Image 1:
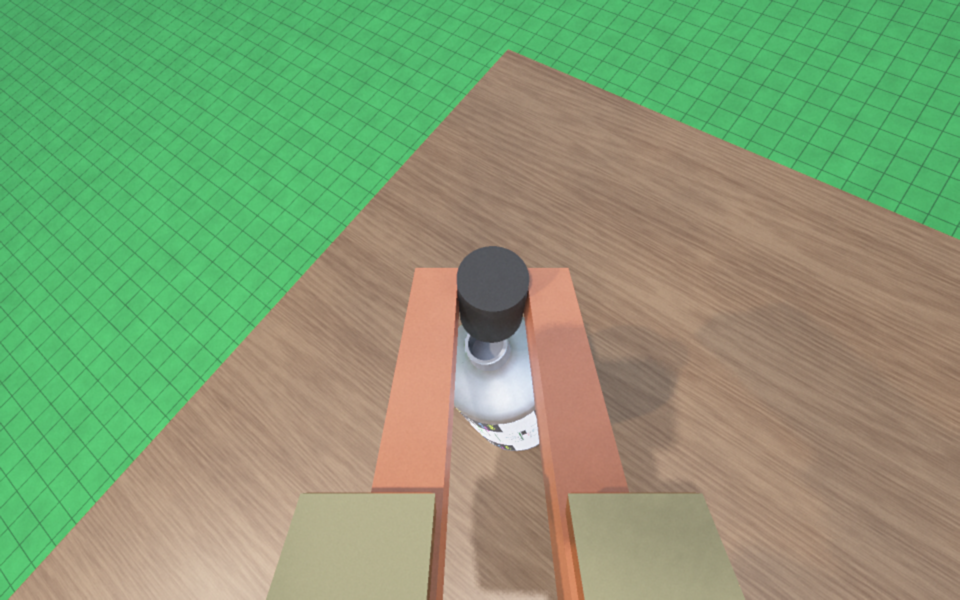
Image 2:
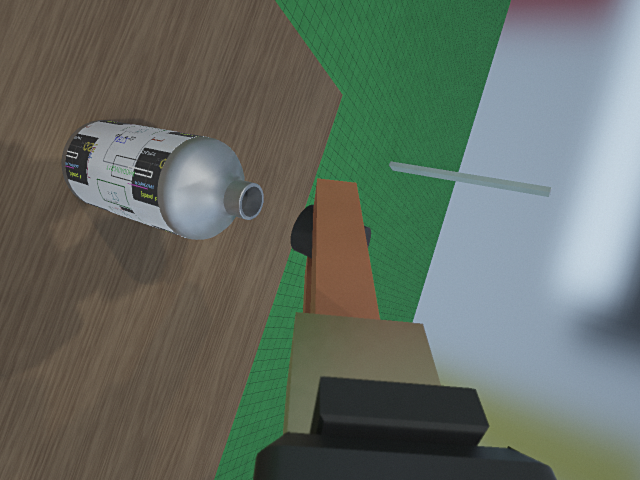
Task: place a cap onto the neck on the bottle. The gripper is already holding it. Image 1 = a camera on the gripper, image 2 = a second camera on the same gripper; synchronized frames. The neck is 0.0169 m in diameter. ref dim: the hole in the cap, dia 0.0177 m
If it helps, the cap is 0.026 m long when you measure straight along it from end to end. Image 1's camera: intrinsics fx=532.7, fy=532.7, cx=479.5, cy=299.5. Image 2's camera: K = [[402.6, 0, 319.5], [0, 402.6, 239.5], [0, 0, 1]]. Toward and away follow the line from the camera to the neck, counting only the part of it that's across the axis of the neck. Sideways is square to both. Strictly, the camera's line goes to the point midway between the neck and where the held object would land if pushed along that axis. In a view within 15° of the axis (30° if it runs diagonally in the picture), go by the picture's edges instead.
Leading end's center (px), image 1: (491, 313)
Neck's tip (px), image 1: (485, 343)
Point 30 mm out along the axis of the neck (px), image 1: (471, 313)
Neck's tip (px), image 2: (252, 201)
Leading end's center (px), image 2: (304, 227)
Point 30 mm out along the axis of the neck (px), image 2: (307, 216)
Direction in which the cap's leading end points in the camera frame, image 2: [-0.84, -0.38, 0.38]
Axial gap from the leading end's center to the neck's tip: 27.6 mm
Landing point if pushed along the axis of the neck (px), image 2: (254, 213)
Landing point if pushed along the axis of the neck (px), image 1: (501, 340)
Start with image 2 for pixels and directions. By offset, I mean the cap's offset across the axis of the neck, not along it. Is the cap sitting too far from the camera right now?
Yes
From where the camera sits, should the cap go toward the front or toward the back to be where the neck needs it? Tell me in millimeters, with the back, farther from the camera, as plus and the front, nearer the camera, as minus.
-3.7 mm
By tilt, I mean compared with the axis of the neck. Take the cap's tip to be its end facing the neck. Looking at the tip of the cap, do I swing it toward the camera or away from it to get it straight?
Away
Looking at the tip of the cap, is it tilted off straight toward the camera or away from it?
Toward
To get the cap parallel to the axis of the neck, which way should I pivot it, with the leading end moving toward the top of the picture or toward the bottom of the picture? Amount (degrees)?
8° down
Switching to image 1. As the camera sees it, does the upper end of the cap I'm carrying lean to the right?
Yes
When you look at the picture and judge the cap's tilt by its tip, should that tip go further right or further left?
The tip should go further right.
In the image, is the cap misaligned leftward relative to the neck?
No
